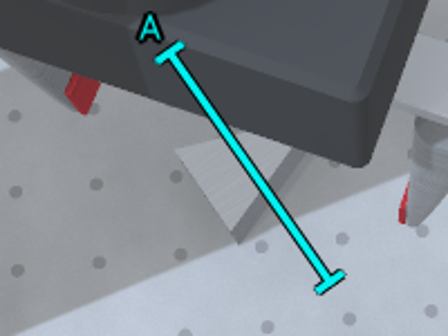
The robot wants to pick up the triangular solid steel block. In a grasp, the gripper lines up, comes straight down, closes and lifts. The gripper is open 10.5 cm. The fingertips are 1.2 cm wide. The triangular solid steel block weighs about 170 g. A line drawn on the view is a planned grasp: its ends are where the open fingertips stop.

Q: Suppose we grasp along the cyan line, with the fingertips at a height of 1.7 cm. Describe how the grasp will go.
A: It's held firmly, and lifts cleanly.
